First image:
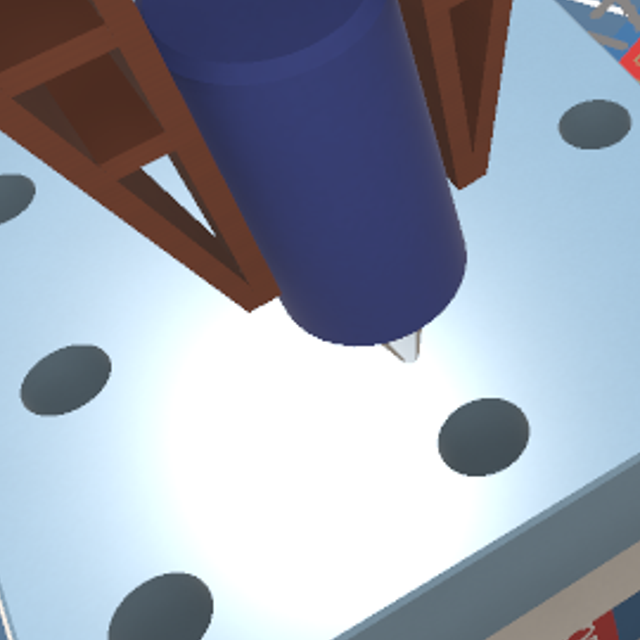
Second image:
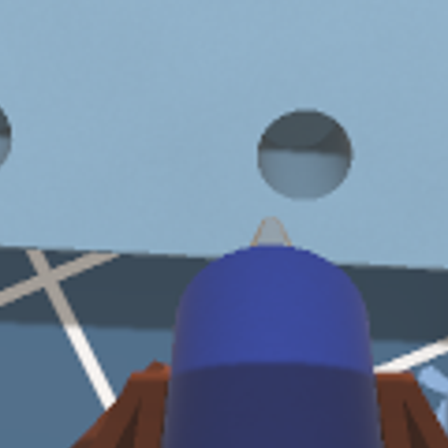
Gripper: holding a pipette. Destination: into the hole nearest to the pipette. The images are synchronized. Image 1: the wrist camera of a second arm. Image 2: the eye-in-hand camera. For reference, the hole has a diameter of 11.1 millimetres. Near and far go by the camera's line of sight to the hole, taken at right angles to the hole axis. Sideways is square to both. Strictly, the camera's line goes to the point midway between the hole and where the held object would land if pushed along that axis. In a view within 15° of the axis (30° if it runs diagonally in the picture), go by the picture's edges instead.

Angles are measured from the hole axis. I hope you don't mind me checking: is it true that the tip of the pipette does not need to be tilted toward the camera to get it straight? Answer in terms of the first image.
No
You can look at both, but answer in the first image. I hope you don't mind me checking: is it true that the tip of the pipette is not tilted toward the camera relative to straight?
Yes
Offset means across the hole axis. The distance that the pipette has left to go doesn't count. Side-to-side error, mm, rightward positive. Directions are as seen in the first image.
-4.6 mm
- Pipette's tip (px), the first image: (409, 355)
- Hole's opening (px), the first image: (483, 436)
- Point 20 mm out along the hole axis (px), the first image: (449, 335)
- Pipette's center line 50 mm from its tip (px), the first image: (271, 13)
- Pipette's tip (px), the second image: (271, 224)
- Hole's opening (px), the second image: (304, 155)
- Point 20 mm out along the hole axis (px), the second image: (316, 230)
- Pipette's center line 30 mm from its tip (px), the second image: (271, 424)
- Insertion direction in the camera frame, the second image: [-0.03, -0.17, 0.98]
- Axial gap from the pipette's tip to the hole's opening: 19.8 mm
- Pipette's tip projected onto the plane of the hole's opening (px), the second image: (264, 151)
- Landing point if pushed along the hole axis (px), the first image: (447, 454)
